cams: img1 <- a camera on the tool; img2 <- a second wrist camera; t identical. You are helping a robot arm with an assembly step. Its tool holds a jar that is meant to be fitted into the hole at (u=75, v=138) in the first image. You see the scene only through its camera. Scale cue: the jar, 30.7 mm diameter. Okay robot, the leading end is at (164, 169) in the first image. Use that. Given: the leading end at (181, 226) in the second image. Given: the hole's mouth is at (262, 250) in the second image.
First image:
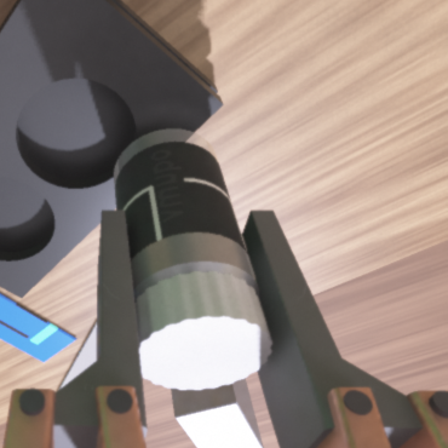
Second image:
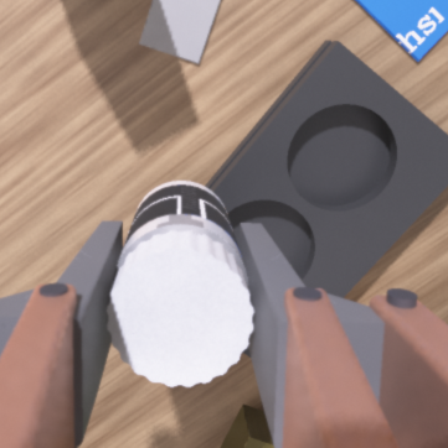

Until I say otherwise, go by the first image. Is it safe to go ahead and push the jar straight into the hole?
No. Tilt the jar's back end 6° toward the camera, pivoting on its leading end. Shift the jar 25.3 mm left and 12.9 mm toward the camera. Then slide it straight in.
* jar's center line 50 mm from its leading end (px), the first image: (190, 299)
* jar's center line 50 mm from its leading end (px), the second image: (180, 286)
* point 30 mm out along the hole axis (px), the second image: (281, 295)
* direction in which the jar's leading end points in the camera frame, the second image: [0.01, -0.14, 0.99]
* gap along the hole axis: 1.5 mm
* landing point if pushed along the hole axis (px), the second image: (181, 224)
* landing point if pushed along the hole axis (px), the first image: (163, 167)
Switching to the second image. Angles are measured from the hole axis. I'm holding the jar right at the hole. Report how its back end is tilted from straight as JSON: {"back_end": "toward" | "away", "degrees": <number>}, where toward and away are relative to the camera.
{"back_end": "toward", "degrees": 6}
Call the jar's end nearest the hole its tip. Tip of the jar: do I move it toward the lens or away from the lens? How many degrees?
Toward the lens, 6°
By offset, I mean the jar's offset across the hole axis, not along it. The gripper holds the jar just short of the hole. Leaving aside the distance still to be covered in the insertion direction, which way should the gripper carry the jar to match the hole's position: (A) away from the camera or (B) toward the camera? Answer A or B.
A
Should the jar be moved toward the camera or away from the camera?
away from the camera
